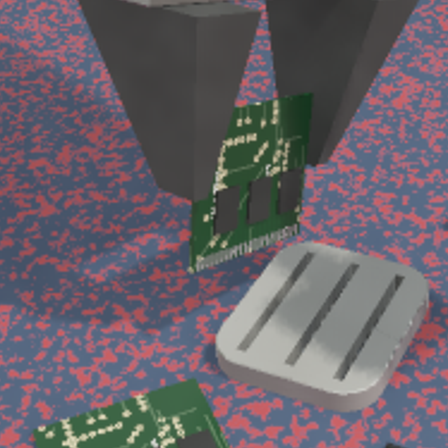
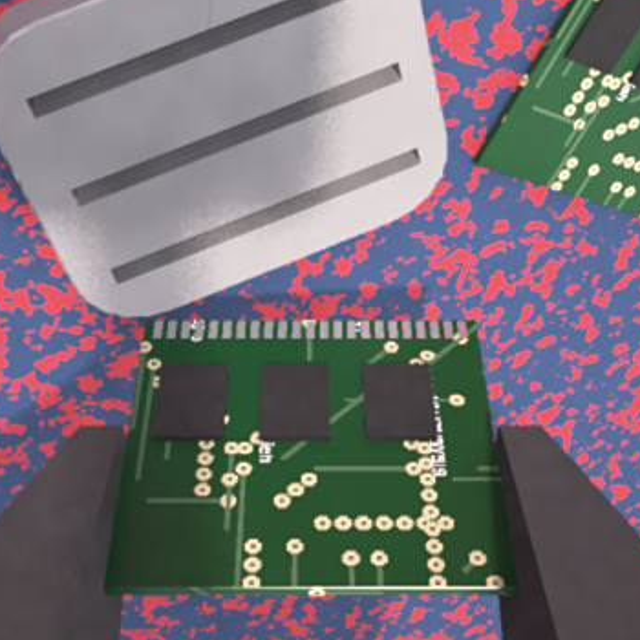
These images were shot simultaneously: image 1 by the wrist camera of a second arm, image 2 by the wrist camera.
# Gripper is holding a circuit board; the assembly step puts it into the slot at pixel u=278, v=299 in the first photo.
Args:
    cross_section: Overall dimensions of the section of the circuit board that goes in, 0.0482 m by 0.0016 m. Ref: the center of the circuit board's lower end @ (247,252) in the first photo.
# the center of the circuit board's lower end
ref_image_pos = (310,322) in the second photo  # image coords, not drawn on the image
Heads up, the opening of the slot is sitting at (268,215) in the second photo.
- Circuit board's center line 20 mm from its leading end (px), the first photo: (251,188)
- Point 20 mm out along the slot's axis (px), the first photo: (273,247)
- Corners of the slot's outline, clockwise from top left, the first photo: (307,251), (316,253), (245,351), (236,349)
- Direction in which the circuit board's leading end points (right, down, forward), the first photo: [-0.11, 0.86, 0.50]
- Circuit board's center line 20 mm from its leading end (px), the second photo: (310,427)
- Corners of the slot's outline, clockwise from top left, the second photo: (110,269), (417,147), (420,163), (117,284)
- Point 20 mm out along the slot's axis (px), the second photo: (306,295)
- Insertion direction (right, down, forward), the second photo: [-0.29, -0.59, 0.75]
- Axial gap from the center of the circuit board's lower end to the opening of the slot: 15.3 mm
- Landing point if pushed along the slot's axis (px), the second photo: (282,261)
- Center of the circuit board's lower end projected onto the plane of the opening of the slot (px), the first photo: (251,290)
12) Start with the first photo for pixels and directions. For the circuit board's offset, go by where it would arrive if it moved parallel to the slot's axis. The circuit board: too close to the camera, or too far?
Too far
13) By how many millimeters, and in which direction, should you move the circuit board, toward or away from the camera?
5.1 mm toward the camera
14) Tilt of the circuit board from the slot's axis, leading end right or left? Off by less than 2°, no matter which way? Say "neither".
Left
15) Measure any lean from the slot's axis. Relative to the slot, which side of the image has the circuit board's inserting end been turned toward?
Left
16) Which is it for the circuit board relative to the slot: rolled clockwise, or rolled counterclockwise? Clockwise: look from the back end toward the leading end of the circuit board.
Clockwise
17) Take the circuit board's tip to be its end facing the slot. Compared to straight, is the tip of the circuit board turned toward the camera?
Yes
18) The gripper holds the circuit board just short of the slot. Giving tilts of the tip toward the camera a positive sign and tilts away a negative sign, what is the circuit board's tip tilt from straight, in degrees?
+15°
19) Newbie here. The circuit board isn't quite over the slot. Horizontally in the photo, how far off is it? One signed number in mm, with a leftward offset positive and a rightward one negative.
+8.1 mm
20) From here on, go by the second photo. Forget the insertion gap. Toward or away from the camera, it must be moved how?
Toward the camera
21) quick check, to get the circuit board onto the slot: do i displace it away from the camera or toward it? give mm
toward the camera, 9.5 mm
